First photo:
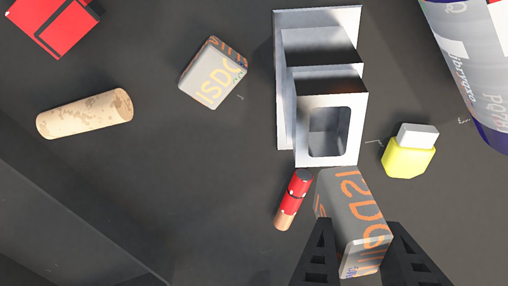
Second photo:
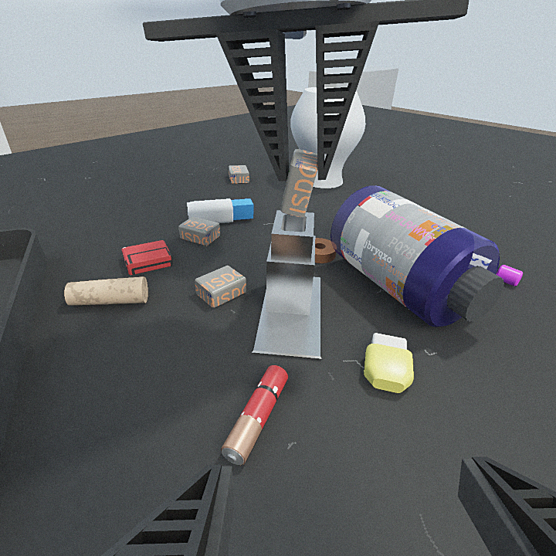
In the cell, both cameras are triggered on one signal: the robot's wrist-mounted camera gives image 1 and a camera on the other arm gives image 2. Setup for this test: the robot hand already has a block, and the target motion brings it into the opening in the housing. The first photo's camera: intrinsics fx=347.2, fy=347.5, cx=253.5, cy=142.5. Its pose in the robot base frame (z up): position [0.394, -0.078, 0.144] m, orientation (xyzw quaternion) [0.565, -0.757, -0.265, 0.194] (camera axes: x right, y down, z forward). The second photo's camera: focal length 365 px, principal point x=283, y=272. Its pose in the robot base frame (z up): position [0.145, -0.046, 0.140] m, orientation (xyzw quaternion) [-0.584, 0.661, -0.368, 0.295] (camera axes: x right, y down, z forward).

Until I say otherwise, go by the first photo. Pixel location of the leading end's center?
x=333, y=186

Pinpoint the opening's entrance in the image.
x=328, y=133

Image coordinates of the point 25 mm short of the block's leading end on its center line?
x=364, y=259

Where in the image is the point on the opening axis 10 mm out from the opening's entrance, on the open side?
x=334, y=152

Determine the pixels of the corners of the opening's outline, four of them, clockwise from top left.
x=310, y=107, x=352, y=105, x=345, y=156, x=307, y=157

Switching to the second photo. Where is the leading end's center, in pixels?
x=294, y=206

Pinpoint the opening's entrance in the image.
x=294, y=222

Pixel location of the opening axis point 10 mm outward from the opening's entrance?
x=295, y=205

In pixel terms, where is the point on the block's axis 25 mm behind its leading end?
x=305, y=158

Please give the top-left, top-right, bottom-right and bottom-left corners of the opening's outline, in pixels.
x=283, y=213, x=306, y=215, x=305, y=232, x=280, y=230

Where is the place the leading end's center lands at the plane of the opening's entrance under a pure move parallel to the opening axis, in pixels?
x=292, y=231

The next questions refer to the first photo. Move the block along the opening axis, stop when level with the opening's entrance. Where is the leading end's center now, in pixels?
x=326, y=157

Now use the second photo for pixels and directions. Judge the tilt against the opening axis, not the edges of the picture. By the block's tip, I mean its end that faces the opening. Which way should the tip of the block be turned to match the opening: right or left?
Right

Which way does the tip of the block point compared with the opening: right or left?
Left

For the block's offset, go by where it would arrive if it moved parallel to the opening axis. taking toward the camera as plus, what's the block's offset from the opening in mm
+10.4 mm

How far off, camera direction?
10.4 mm too close to the camera.

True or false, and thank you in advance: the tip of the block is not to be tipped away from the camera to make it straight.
True

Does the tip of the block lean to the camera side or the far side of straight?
It leans to the far side, by 6°.

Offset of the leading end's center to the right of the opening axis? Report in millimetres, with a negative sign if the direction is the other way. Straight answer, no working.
-0.5

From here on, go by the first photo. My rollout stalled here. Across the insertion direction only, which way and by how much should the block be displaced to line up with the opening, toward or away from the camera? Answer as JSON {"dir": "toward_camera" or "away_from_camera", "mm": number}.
{"dir": "toward_camera", "mm": 10.1}

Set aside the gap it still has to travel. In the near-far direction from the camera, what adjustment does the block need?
Move it nearer the camera.
